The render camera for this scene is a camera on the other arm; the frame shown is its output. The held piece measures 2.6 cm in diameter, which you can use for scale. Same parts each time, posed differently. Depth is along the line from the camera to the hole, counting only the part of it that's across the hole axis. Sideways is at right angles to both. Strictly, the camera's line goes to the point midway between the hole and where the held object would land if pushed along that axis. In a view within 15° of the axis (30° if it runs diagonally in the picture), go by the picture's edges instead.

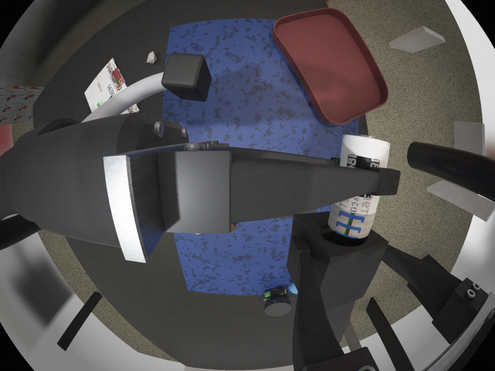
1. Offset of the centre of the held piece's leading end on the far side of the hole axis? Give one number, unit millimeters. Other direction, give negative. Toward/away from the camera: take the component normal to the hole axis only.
2.1
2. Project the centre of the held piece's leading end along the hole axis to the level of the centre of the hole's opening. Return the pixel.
[347, 231]

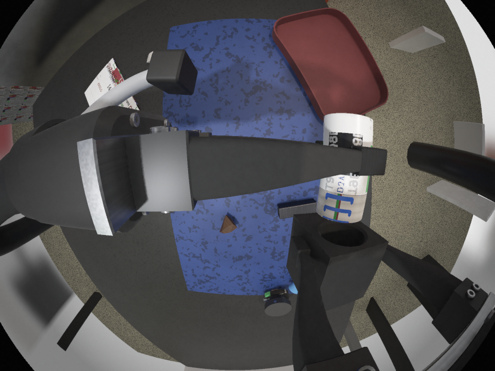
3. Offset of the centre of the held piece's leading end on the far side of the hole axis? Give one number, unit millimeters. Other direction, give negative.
-3.5
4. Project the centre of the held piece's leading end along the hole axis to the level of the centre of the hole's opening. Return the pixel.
[334, 233]

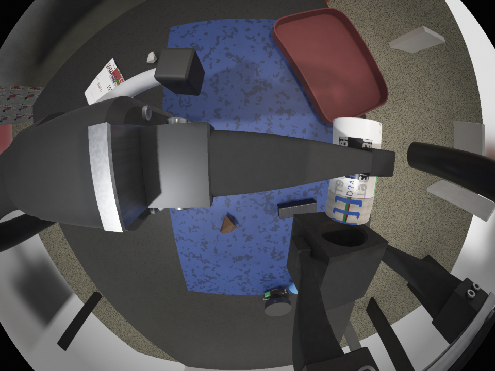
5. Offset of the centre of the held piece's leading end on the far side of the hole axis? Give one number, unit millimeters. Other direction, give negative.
0.0
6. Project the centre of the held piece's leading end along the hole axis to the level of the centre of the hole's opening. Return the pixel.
[343, 231]

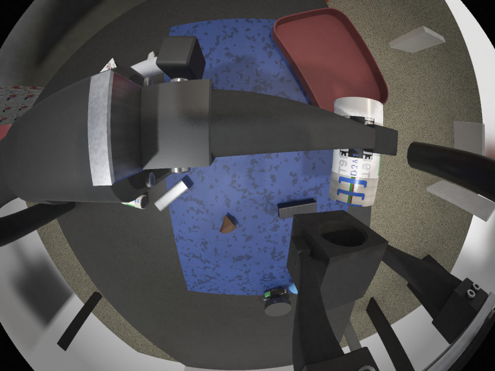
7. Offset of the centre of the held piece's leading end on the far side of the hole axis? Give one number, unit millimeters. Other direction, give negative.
-0.1
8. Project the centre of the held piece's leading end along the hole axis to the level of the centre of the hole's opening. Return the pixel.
[343, 232]

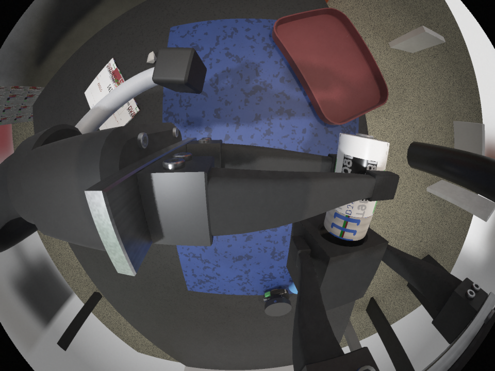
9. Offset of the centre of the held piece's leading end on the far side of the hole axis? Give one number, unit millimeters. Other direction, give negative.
-0.4
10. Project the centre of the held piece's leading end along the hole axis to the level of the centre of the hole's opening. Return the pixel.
[343, 232]

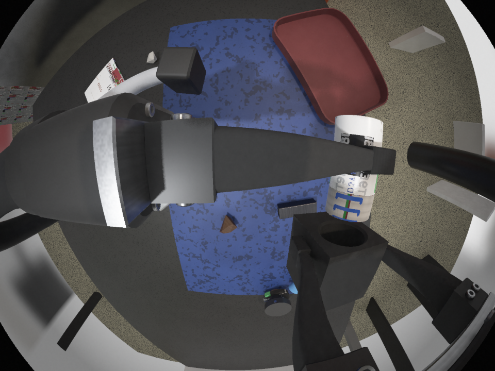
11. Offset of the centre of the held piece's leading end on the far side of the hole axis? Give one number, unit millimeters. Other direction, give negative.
0.2
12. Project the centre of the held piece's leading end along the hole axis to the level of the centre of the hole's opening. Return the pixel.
[342, 231]

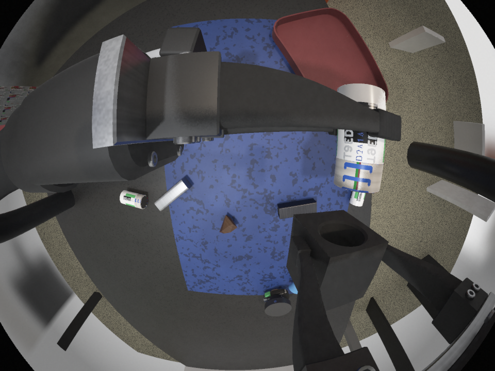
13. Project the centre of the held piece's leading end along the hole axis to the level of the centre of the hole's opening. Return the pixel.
[346, 232]

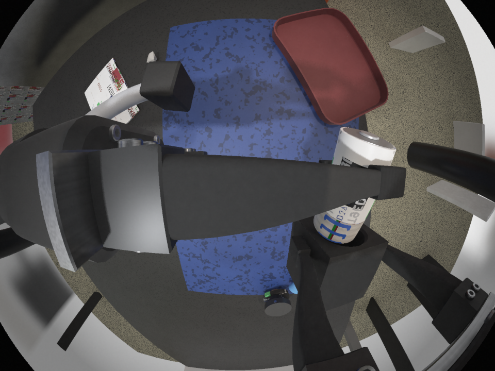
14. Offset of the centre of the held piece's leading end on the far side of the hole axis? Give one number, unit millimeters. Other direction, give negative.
-4.7
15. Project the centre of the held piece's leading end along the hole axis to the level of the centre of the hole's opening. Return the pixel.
[333, 233]
